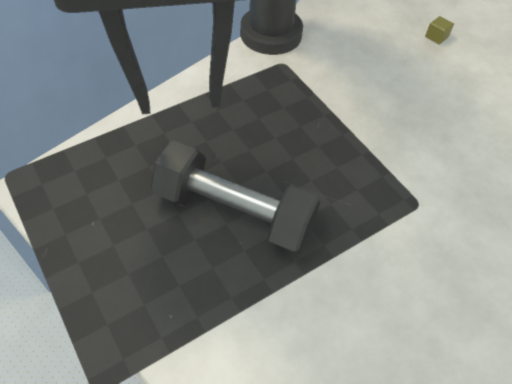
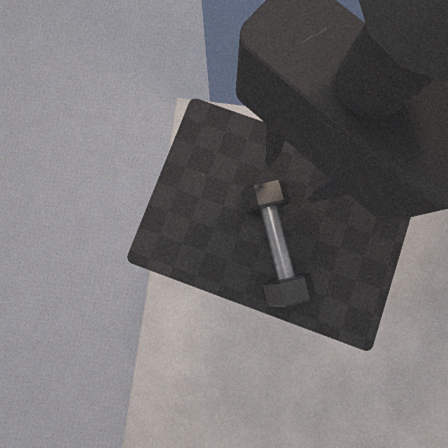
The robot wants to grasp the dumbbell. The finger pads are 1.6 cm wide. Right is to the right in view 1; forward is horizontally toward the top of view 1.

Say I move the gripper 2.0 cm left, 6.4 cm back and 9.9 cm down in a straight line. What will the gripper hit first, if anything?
The dumbbell
